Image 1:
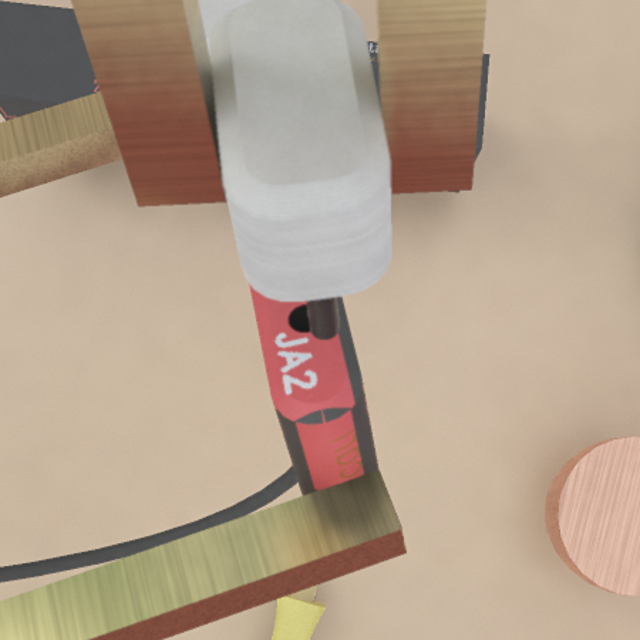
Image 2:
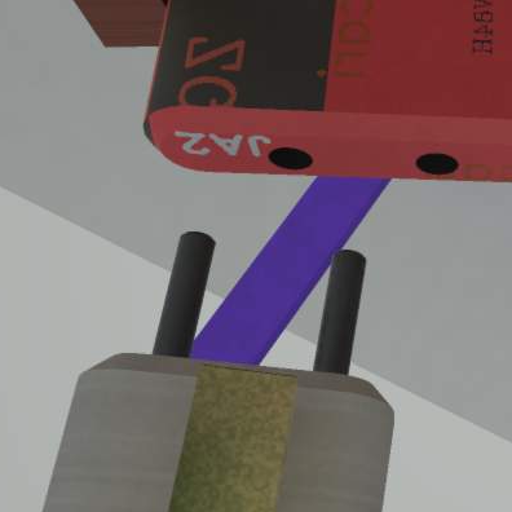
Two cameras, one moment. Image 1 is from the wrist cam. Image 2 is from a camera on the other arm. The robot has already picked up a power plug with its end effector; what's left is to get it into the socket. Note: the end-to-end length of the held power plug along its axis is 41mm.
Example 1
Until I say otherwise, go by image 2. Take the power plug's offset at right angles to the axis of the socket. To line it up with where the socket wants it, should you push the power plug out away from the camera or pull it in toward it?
Pull in
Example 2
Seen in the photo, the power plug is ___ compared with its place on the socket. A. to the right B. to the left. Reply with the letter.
B
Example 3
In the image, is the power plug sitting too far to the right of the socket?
No
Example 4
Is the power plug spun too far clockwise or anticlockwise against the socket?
clockwise
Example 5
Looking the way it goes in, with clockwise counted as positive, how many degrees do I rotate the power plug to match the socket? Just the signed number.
-4
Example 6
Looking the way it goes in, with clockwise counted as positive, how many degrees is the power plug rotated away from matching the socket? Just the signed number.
+4
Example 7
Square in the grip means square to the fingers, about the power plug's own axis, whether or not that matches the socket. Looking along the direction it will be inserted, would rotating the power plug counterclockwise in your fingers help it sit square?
No
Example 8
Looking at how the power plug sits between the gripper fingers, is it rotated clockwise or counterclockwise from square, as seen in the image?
Counterclockwise
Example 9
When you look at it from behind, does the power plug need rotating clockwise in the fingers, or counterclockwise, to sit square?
clockwise
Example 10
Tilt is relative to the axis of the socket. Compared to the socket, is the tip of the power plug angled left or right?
Right.
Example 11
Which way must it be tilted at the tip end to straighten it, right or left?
left
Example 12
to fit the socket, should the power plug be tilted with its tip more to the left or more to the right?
left
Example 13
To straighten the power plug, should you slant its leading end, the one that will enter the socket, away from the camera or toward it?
away
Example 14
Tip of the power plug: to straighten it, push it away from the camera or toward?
Away
